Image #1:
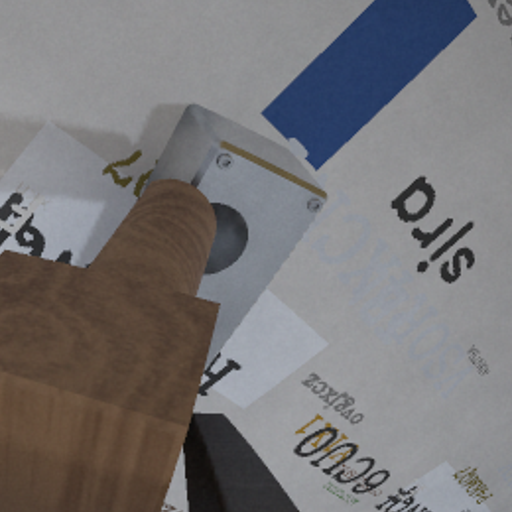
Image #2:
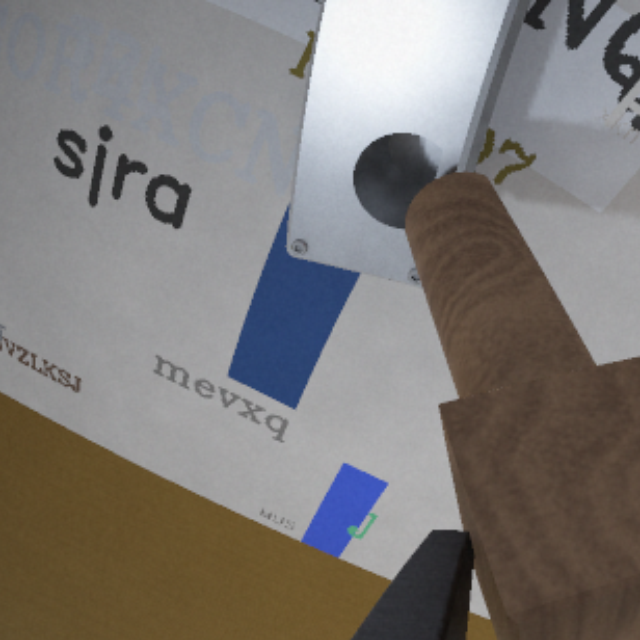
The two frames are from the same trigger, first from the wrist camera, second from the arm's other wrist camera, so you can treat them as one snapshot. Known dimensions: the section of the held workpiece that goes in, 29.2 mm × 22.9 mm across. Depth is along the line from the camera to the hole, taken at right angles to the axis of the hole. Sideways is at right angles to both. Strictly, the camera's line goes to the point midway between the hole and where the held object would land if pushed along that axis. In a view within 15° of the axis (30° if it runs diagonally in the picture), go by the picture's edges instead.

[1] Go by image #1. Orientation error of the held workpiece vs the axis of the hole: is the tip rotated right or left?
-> Right
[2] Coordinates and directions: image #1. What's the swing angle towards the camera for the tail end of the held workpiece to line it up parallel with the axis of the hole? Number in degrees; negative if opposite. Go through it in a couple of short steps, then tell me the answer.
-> Tip at (171, 222)
50 mm back along its center line: (135, 290)
If it were straight, that would be at (208, 323)
The difference has a component of 47.1 px closer to the camera
At about 3.08 px/mm, that's 47.1 / 3.08 = 15.3 mm
Its tail end leans asin(15.3 / 50) = 18° that way, so its tip points farther from the camera
Answer: -18
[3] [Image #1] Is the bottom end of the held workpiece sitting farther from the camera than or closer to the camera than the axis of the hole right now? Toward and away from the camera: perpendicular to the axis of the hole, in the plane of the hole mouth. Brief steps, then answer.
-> Image #1: tip at (171, 222), hole at (207, 240)
Image #2: tip at (458, 220), hole at (403, 182)
Let g be the gap along the axis, d the offset away from image #1's camera, and s the offset to the right in image #1
s ≈ -9.0 mm
In image #1 it looks -9.8 mm out along the axis: 0.58 g + 0.81 d + 0.03 s = -9.8
In image #2 it looks 18.3 mm across the axis (right is positive): -0.95 d - 0.3 s = 18.3
Solving: g = 6.5 mm, d = -16.4 mm
Answer: Closer
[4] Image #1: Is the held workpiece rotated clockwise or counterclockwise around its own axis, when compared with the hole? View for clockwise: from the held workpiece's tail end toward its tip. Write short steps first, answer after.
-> Across its tip, its midline runs from (136, 214) to (205, 231)
Matched to the hole, that would run from (139, 204) to (202, 241)
So it's rolled about 18° counterclockwise
Answer: Counterclockwise
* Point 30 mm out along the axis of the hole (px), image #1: (231, 293)
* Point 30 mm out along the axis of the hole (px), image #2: (369, 226)
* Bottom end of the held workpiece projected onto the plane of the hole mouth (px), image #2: (463, 210)
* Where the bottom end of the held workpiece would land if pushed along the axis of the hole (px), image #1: (167, 212)
